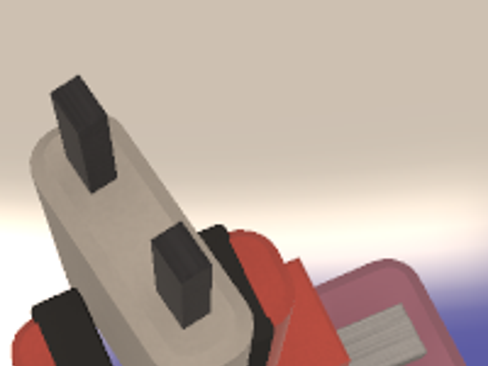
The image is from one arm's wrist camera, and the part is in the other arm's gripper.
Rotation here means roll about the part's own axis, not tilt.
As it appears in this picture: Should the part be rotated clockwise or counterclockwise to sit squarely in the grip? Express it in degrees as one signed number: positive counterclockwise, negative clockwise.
-9

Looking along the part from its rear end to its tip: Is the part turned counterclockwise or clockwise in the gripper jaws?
clockwise

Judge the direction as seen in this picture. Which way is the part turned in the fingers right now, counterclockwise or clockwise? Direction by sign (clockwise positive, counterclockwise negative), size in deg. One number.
-9
